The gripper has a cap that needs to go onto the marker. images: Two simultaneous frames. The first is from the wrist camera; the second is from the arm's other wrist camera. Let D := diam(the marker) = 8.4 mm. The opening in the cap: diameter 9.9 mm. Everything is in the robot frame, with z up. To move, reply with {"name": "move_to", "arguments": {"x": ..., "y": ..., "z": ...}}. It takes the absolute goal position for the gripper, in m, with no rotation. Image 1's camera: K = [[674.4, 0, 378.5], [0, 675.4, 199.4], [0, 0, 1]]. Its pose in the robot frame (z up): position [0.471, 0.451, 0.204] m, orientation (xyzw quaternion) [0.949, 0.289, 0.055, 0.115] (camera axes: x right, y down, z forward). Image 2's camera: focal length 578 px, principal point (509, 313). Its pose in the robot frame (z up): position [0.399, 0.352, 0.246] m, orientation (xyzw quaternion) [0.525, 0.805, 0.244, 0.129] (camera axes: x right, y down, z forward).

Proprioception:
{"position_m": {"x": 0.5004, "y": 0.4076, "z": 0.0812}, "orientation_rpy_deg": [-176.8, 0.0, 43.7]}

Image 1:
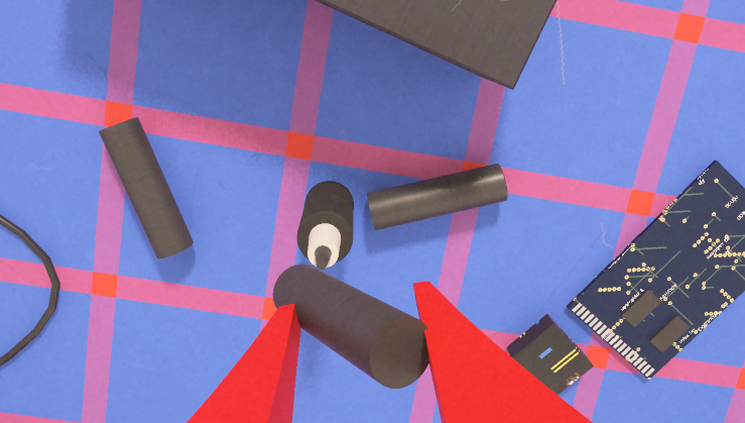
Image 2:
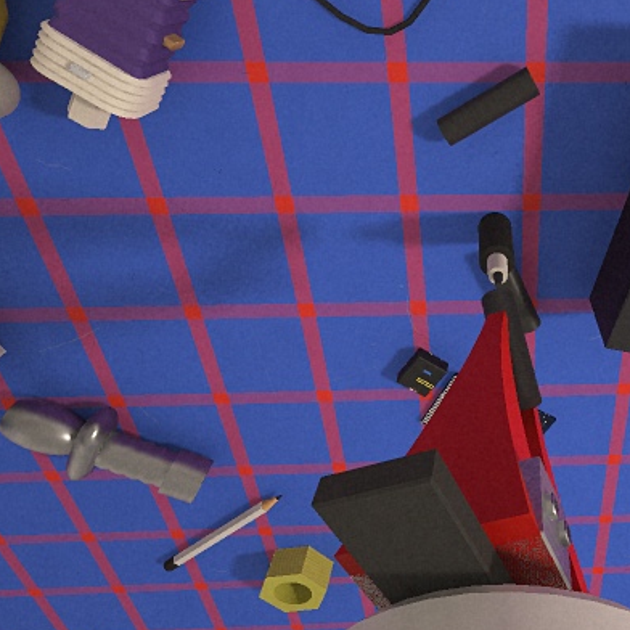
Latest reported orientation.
[-176.8, 0.0, 43.7]
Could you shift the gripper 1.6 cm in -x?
{"name": "move_to", "arguments": {"x": 0.4844, "y": 0.4076, "z": 0.0812}}
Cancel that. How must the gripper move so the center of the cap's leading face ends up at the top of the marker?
{"name": "move_to", "arguments": {"x": 0.5038, "y": 0.4101, "z": 0.0654}}
